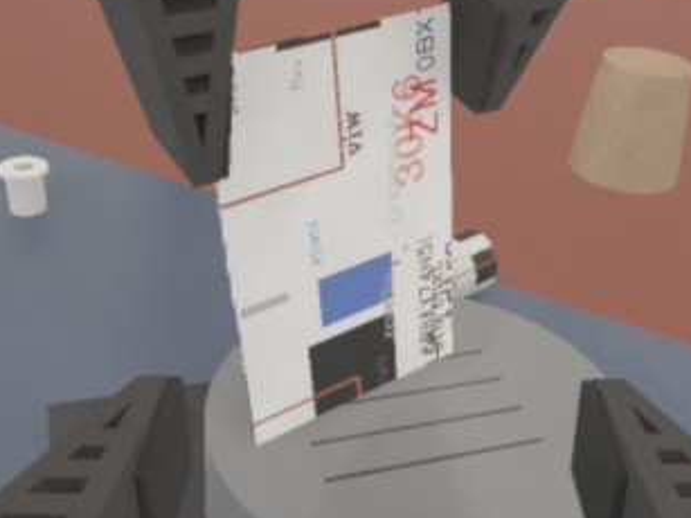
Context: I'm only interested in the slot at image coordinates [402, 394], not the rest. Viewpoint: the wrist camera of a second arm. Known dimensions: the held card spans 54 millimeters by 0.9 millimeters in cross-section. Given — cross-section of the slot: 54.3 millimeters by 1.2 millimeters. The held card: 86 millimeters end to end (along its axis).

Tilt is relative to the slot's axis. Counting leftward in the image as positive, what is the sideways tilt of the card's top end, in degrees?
7°
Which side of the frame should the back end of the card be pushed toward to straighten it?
Right
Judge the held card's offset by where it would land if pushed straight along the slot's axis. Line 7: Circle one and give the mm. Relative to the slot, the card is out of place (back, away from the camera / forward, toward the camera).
Forward, toward the camera, 14 mm
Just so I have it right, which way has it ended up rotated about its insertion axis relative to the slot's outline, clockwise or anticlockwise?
Anticlockwise
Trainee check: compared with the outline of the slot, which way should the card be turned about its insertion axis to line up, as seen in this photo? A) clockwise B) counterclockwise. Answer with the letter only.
A
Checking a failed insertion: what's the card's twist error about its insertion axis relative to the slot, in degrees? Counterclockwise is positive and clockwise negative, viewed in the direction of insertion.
16°
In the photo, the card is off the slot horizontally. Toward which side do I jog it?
The right side
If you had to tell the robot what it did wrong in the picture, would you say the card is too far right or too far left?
I'd say it's too far left.
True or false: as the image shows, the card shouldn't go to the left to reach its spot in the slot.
True
